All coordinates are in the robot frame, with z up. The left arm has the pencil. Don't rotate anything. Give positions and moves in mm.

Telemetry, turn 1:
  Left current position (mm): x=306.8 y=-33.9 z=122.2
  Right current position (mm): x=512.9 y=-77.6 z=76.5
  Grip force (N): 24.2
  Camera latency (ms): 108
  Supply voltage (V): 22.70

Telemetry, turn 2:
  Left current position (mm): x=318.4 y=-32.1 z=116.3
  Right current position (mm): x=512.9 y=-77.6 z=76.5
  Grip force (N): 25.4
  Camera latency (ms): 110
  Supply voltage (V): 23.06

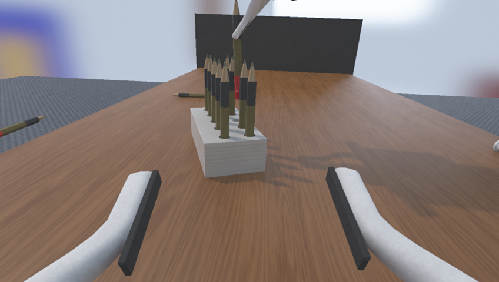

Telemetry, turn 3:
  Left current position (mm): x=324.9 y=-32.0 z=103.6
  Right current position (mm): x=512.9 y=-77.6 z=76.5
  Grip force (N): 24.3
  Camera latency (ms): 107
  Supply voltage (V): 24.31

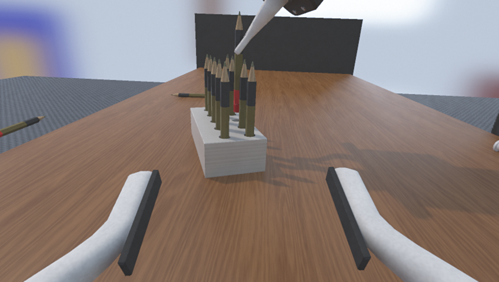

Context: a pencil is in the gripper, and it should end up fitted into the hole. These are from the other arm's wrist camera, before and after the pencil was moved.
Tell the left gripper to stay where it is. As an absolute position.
x=324.9 y=-32.0 z=103.6
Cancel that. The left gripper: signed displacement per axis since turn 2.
x=6.5 y=0.1 z=-12.7
